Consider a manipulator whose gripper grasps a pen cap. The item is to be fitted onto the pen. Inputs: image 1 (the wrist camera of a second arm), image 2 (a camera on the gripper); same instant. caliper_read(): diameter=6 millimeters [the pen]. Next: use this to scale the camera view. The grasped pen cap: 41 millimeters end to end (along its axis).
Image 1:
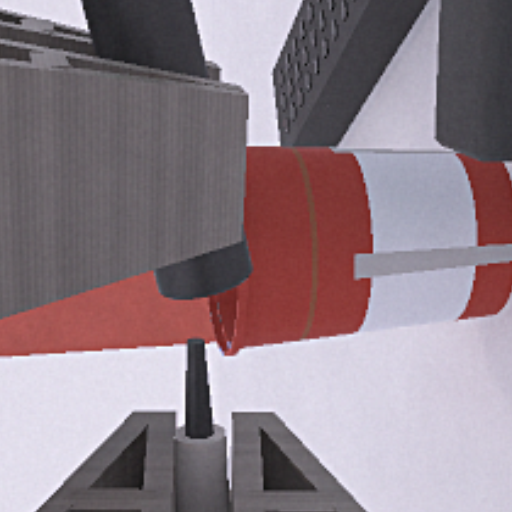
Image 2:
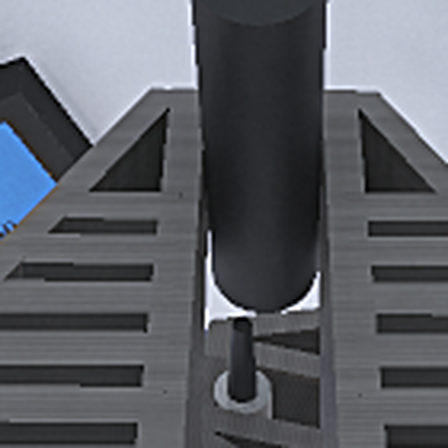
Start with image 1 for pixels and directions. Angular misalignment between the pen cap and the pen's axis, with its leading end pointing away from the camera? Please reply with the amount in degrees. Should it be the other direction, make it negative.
1

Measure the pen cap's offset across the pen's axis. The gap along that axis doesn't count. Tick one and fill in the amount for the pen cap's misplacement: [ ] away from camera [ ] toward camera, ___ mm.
Toward camera, 1.8 mm

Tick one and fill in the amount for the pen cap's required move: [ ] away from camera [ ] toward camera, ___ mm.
Away from camera, 1.8 mm

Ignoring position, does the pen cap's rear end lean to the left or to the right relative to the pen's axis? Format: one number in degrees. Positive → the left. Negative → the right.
11

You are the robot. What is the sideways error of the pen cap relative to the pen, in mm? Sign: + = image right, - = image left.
+1.3 mm
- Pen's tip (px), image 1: (195, 341)
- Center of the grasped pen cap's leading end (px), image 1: (206, 281)
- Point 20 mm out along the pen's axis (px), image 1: (186, 138)
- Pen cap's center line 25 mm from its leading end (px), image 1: (140, 15)
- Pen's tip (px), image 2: (242, 324)
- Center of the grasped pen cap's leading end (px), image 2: (264, 268)
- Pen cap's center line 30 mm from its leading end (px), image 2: (260, 67)
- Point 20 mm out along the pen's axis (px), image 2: (241, 172)
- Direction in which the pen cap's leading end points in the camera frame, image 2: [0.00, 0.51, 0.86]
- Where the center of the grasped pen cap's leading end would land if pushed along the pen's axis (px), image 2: (264, 315)
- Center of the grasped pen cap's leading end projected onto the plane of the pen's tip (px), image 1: (208, 347)
